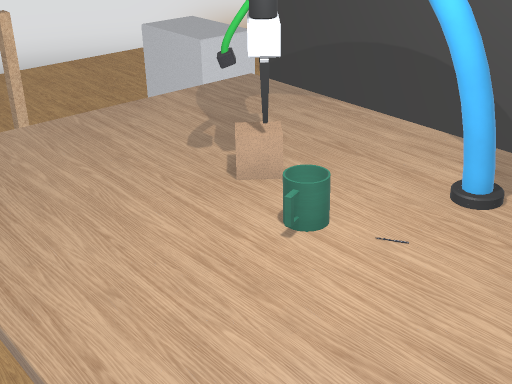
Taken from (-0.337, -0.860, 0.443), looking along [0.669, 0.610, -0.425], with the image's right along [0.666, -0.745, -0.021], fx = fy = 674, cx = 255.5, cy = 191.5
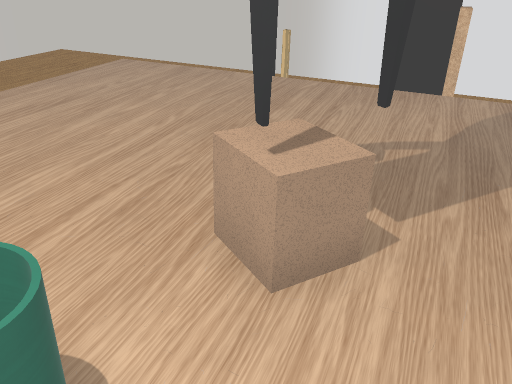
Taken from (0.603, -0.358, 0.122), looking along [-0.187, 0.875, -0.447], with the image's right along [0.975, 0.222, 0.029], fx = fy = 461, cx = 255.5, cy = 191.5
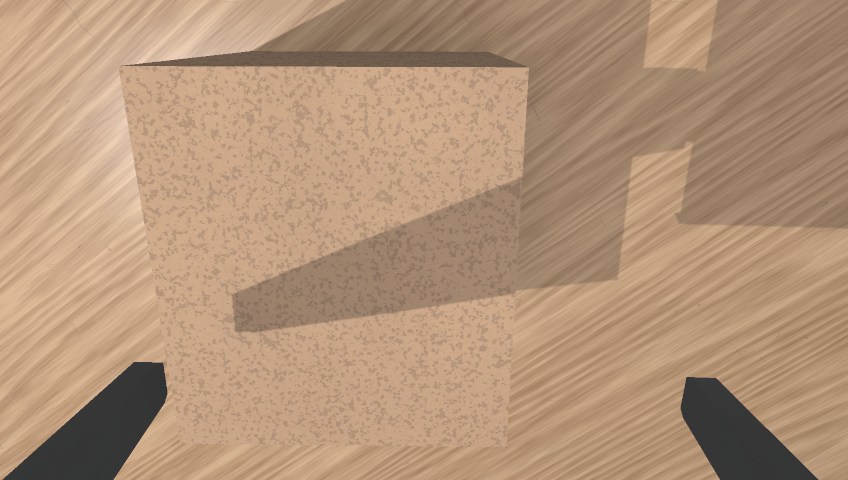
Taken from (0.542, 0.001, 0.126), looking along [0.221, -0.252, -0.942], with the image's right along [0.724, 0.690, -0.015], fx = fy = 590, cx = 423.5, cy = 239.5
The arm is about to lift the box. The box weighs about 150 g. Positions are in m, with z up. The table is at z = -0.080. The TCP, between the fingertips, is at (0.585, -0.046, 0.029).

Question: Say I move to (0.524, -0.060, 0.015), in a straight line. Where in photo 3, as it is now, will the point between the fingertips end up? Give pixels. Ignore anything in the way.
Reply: (151, 199)

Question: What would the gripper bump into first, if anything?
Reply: Nothing

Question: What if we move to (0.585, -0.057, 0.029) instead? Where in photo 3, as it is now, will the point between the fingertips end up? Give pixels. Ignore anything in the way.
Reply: (385, 419)
